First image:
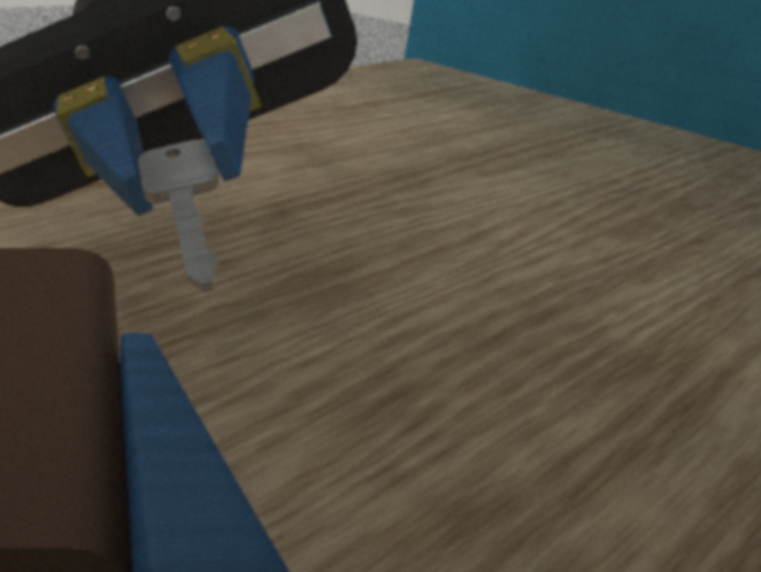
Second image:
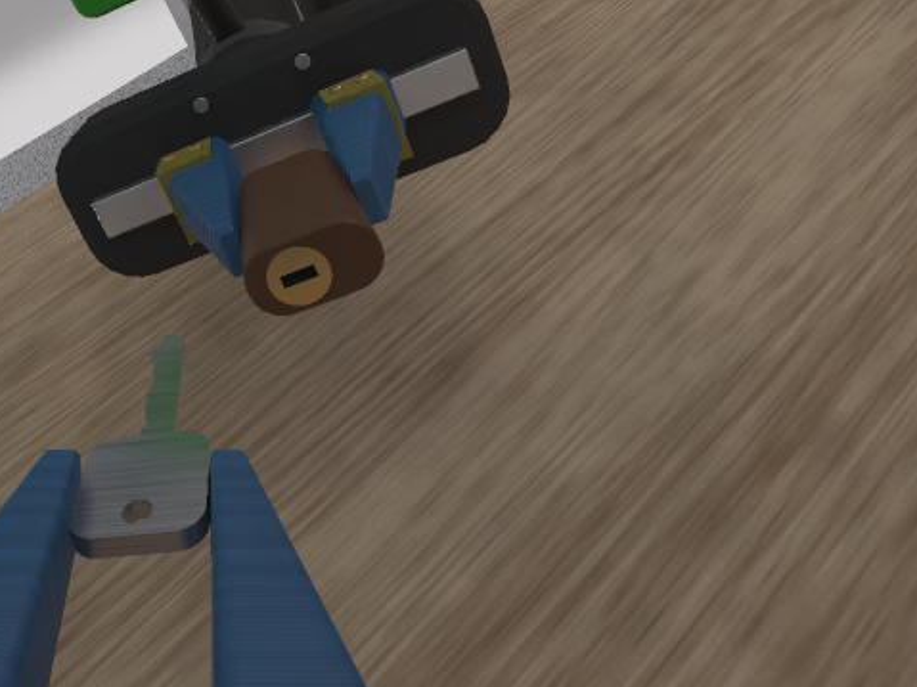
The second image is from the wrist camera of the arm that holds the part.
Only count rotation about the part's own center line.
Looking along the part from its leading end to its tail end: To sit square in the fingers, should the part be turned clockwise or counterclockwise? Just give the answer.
Counterclockwise
